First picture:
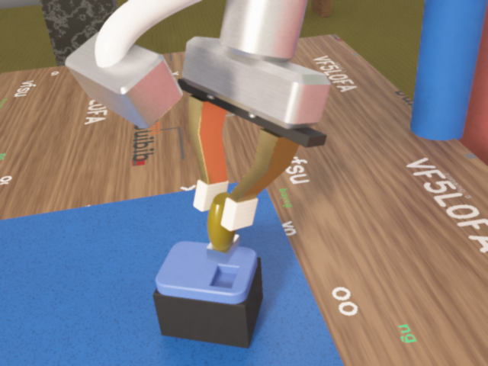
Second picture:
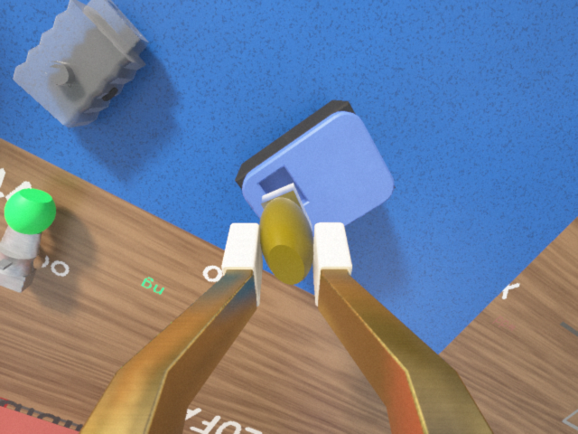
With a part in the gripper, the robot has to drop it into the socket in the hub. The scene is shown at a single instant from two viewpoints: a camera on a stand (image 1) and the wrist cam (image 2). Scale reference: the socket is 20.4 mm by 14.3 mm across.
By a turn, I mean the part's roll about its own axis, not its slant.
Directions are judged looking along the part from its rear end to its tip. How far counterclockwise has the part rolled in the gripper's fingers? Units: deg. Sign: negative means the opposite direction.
23
